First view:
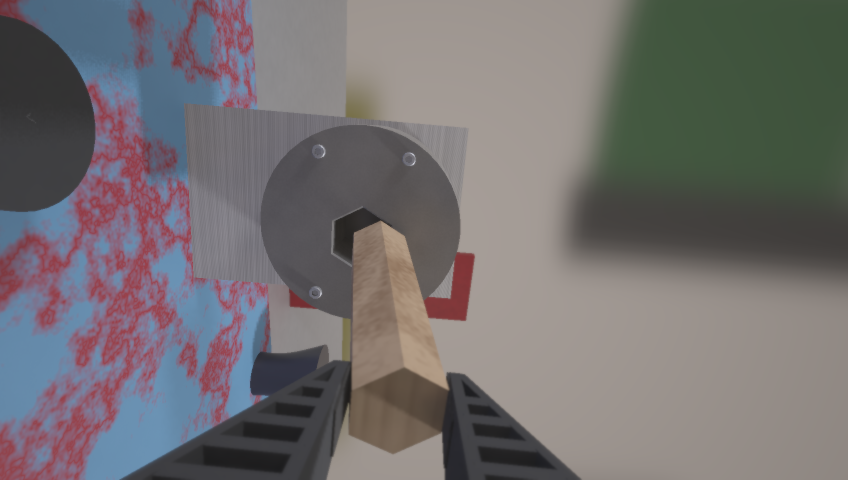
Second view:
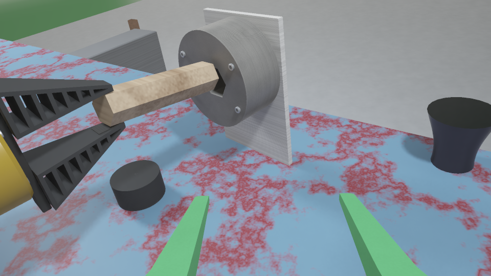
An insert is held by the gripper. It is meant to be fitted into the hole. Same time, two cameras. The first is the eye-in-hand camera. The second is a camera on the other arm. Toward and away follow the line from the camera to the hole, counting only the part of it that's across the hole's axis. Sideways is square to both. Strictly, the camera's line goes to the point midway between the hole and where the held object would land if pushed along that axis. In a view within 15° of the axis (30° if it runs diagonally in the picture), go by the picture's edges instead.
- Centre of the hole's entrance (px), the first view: (361, 239)
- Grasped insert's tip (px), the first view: (378, 248)
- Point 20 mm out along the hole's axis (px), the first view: (354, 251)
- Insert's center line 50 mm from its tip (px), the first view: (384, 301)
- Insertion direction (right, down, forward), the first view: [0.01, -0.26, 0.97]
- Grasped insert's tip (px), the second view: (208, 75)
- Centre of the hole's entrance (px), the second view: (213, 81)
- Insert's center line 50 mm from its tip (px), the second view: (163, 89)
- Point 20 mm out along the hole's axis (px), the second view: (197, 89)
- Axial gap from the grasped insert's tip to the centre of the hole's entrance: 6 mm
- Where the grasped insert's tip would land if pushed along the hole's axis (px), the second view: (213, 72)
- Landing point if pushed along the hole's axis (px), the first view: (379, 244)
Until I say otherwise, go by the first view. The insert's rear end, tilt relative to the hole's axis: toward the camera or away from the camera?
Away
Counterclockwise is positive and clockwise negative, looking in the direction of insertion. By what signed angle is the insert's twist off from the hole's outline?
-2°
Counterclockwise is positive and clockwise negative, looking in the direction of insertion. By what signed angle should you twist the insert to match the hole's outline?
+2°
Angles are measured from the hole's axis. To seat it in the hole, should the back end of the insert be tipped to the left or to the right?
left
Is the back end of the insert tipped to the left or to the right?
right
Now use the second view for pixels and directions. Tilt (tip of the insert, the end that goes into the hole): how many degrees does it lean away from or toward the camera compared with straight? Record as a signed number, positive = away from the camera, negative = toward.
10°
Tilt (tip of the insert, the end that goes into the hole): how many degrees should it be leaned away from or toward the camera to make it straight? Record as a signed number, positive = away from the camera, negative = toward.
-10°
